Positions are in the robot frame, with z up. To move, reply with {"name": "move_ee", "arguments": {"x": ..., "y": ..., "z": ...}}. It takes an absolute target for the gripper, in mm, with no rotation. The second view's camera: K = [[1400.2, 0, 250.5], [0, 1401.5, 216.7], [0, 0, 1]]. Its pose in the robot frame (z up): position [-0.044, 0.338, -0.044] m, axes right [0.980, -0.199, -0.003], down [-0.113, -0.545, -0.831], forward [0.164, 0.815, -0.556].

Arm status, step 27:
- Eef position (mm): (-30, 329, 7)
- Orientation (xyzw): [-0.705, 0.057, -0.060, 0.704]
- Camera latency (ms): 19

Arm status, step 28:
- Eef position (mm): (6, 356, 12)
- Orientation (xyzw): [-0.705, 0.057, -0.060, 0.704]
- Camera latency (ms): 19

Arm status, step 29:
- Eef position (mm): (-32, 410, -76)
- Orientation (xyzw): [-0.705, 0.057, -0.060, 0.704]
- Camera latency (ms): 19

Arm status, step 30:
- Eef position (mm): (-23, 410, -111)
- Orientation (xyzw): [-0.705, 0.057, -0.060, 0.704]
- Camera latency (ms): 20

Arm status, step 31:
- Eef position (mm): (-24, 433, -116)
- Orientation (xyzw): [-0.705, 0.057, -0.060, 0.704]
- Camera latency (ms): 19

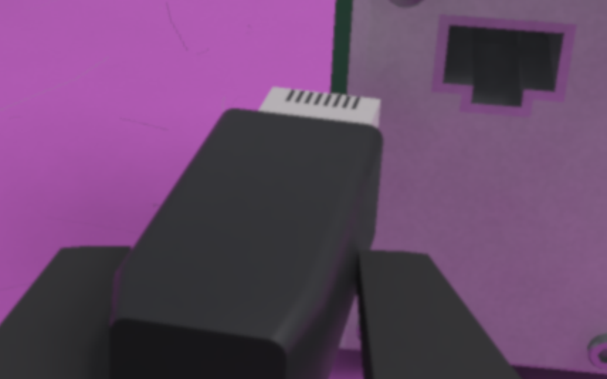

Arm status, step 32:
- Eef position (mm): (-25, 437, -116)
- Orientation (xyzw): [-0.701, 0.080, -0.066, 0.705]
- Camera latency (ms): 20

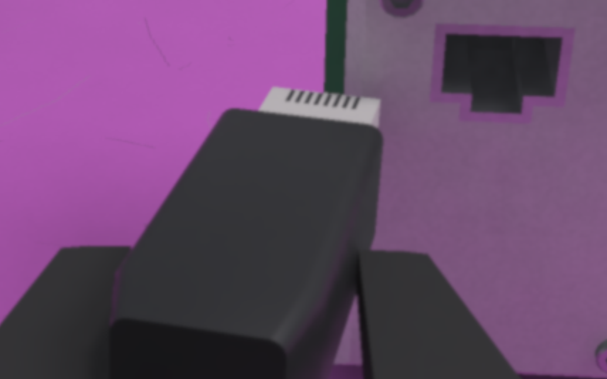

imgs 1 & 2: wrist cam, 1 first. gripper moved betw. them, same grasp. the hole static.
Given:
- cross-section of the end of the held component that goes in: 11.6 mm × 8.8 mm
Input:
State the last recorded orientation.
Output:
[-0.701, 0.080, -0.066, 0.705]
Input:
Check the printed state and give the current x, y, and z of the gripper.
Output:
(-25, 437, -116)
